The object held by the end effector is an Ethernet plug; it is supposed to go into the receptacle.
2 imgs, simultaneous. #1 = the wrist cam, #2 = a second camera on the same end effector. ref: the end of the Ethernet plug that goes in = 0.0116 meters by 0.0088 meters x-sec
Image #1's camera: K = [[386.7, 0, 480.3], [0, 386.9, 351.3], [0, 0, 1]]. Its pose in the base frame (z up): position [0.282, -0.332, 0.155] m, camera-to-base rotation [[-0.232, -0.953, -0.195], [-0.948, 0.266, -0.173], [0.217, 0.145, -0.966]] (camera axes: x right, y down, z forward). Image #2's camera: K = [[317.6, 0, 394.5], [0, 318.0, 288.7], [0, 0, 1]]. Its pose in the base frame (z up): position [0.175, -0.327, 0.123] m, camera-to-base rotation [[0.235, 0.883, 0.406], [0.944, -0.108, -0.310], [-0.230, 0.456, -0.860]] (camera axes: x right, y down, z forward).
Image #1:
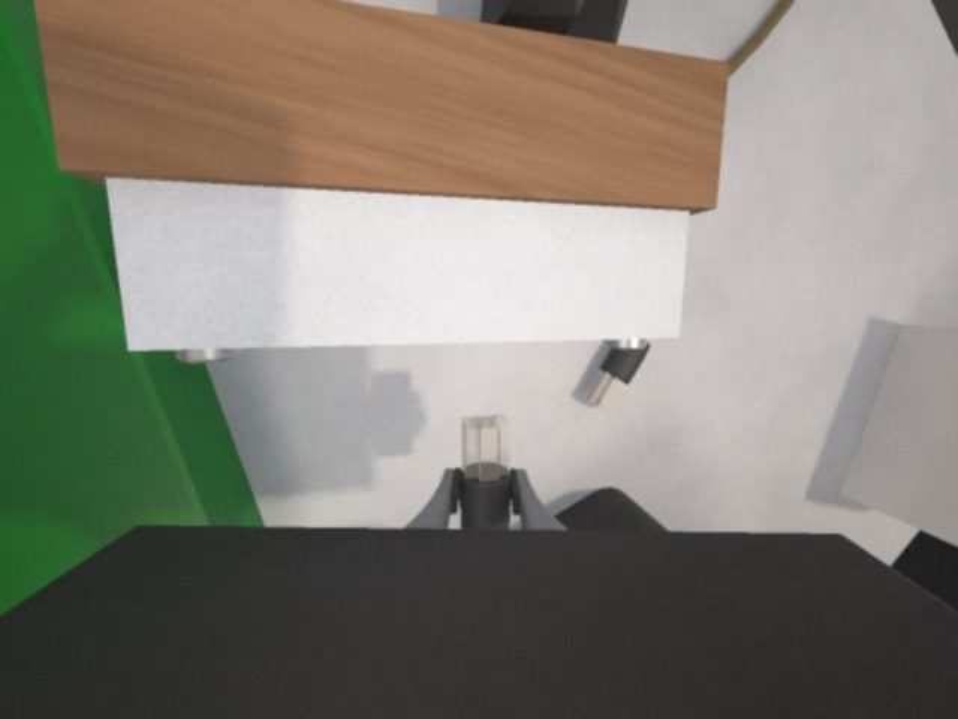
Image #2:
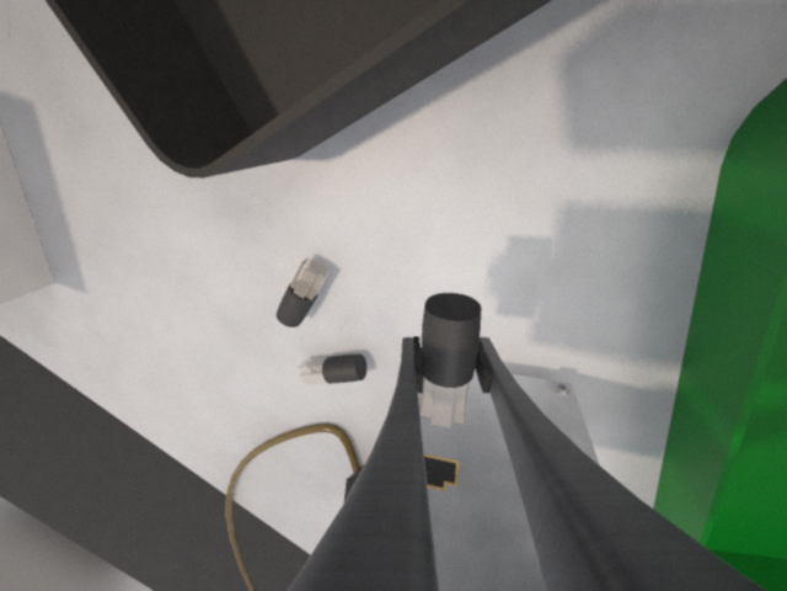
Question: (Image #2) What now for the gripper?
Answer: It's lined up and straight, so slide it straight in.
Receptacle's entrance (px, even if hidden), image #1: (485, 318)
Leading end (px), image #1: (485, 418)
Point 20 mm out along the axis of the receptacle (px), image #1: (485, 395)
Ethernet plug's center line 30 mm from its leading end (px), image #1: (484, 523)
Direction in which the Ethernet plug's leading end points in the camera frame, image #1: [0.00, -0.99, -0.15]
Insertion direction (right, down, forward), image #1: [0.00, -0.99, -0.15]
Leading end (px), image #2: (442, 410)
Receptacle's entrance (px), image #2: (436, 468)
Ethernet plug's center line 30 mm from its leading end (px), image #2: (451, 321)
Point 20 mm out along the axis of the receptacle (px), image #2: (441, 426)
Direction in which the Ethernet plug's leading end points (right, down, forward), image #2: [0.00, 0.89, 0.46]
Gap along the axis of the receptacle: 26.5 mm
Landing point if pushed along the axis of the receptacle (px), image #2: (436, 469)
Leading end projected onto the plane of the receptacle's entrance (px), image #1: (485, 318)
